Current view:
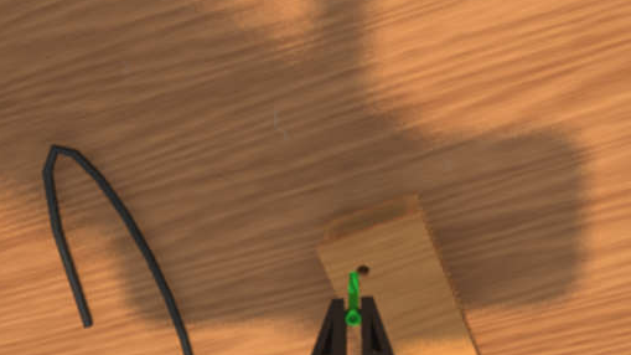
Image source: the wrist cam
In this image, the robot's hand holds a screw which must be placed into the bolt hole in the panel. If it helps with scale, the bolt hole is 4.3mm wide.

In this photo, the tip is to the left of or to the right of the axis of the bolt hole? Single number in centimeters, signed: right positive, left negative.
-0.28
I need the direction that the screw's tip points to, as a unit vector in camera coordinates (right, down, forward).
[0.01, -0.29, 0.96]
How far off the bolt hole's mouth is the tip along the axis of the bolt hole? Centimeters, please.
0.41 cm
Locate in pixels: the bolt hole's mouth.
(363, 271)
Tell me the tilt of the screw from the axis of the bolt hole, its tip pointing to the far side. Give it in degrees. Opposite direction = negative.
1
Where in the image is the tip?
(353, 275)
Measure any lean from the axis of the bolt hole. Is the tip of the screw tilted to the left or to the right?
The tip is tilted to the left.
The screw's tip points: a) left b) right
a
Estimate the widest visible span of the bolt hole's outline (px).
14 px
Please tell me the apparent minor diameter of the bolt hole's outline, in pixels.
12 px
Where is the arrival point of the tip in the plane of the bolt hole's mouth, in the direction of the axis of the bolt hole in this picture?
(354, 267)
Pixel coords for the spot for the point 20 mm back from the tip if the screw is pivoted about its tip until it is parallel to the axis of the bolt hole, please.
(351, 317)
